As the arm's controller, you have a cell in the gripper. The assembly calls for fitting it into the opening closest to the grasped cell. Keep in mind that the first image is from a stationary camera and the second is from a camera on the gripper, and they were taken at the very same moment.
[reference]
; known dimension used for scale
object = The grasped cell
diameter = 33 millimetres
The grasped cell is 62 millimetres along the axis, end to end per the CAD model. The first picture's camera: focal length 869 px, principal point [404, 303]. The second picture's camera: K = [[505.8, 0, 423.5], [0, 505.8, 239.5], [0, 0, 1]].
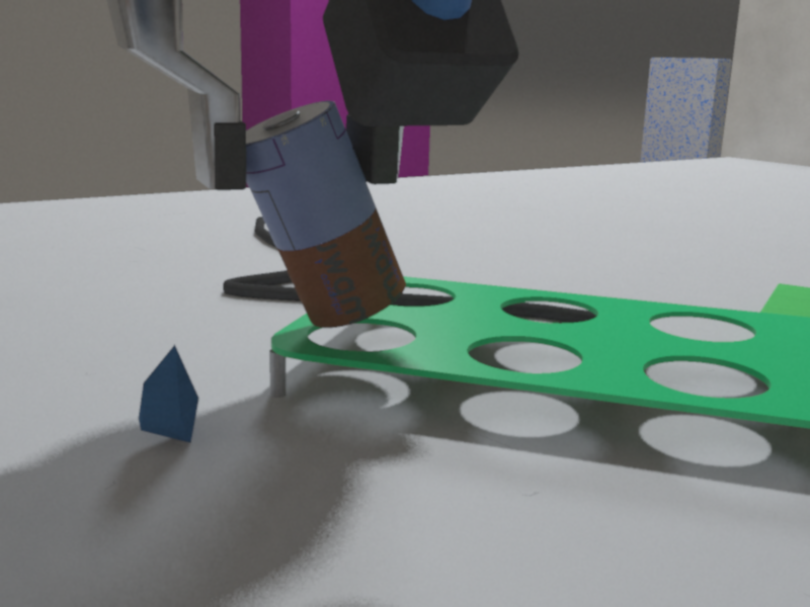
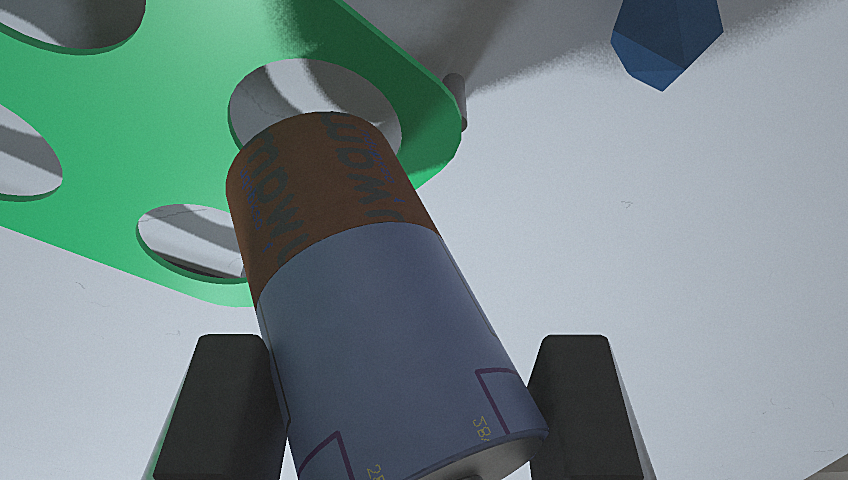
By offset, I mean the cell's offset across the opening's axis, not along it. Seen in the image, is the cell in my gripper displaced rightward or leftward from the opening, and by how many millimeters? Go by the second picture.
Rightward, 1 mm
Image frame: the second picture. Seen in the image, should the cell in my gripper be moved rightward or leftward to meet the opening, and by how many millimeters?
Leftward, 1 mm
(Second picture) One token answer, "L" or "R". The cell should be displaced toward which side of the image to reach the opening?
L
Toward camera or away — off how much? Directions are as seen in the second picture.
3 mm away from the camera.
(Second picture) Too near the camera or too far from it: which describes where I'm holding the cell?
Too far from it.
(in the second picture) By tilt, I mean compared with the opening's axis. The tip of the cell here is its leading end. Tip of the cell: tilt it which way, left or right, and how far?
23° to the right
